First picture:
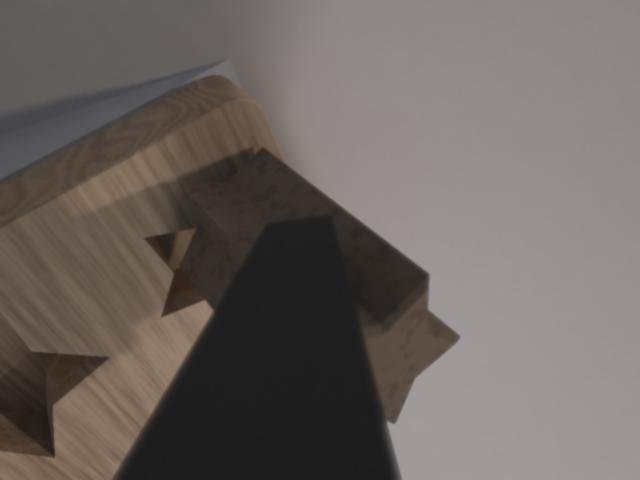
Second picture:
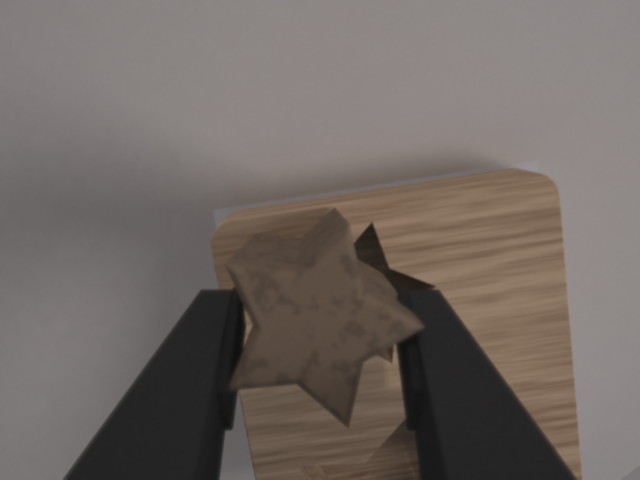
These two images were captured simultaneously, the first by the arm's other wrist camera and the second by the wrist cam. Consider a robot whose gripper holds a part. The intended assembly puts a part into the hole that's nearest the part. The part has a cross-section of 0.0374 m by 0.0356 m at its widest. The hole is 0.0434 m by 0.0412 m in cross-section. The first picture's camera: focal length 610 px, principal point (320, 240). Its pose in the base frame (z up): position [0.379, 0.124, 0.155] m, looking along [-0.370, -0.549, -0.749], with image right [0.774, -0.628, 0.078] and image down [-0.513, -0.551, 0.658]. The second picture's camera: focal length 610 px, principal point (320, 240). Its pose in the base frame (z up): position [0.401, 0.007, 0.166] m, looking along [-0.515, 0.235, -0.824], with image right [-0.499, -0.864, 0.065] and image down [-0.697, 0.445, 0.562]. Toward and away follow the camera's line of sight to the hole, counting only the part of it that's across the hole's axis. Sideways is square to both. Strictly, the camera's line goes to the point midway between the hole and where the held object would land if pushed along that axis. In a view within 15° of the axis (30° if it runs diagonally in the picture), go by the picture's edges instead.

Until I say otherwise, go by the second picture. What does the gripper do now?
Swing the part's rear end 5° farther from the camera, pivoting on its tip. Turn it 9° counterclockwise, as seen from its rear end. Shift the part 12 mm right and 9 mm farther from the camera. Then guide it straight in.

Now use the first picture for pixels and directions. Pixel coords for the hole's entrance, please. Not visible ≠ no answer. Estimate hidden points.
(218, 260)

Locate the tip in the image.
(235, 214)

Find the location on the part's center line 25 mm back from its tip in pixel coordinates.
(281, 260)

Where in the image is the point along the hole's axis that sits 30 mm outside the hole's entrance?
(259, 325)

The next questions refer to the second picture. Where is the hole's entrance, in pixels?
(358, 298)

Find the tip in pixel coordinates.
(312, 273)

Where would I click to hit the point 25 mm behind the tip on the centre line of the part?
(313, 288)

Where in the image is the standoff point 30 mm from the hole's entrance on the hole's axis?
(366, 333)

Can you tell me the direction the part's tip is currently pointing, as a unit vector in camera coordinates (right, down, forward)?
[-0.02, -0.10, 1.00]

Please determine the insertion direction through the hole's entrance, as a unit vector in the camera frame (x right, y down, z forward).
[0.00, -0.19, 0.98]

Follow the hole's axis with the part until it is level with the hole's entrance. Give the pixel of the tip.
(312, 271)

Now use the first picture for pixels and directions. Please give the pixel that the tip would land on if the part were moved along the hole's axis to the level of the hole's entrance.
(233, 210)
